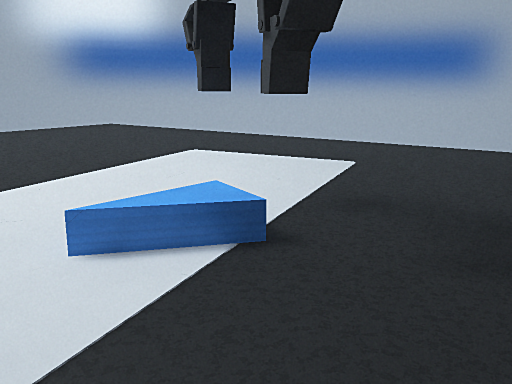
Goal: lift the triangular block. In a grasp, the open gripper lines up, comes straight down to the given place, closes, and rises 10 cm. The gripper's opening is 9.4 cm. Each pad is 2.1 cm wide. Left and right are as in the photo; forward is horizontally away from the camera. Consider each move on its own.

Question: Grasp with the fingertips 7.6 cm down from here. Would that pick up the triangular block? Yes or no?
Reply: Yes

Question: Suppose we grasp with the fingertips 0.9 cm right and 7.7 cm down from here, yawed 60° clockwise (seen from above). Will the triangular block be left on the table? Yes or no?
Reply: Yes

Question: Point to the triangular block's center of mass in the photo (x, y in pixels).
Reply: (189, 215)

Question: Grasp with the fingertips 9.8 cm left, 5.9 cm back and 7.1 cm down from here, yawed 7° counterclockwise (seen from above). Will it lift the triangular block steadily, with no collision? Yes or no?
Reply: No

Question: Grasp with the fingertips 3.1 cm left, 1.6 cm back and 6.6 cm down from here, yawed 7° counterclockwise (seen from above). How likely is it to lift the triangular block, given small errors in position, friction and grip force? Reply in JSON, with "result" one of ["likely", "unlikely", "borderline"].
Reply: {"result": "likely"}

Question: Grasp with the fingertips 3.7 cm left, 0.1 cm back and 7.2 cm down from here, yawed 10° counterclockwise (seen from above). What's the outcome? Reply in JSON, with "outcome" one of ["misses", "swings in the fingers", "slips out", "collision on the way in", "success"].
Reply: {"outcome": "success"}

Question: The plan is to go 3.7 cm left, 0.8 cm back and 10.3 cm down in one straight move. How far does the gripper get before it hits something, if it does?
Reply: About 8.7 cm

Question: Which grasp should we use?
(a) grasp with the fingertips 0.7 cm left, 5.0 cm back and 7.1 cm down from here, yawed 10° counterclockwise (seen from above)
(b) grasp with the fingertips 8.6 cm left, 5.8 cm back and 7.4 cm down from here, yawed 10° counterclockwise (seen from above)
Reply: (b)

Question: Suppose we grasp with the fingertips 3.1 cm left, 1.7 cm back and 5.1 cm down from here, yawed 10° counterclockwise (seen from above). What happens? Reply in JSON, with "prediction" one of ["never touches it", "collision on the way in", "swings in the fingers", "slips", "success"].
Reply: {"prediction": "never touches it"}
